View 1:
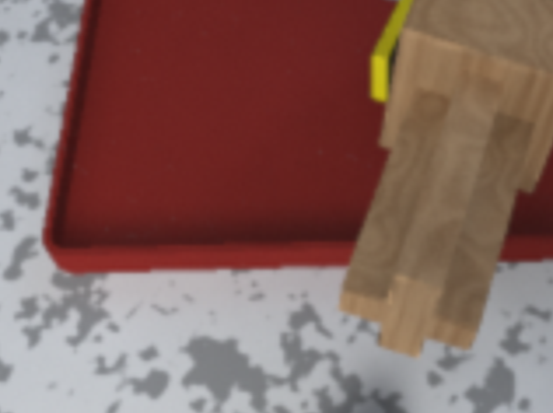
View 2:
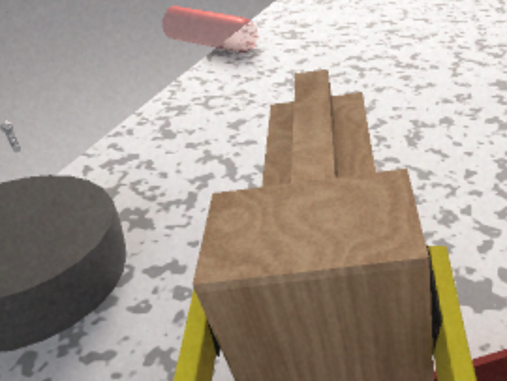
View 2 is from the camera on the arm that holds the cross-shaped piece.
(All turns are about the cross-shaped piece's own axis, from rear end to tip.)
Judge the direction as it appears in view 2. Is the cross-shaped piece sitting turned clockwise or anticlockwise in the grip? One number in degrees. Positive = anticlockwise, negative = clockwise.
8

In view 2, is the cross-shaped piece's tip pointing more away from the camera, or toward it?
away

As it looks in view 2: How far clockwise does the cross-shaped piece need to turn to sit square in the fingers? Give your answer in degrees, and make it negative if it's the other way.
8
